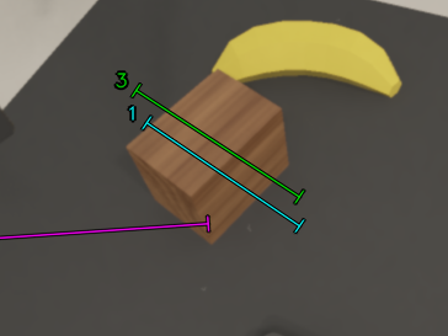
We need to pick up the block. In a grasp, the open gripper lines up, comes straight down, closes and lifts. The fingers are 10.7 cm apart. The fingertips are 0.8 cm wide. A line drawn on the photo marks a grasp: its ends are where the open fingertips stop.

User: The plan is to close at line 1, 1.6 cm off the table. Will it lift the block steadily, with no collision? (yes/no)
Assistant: yes
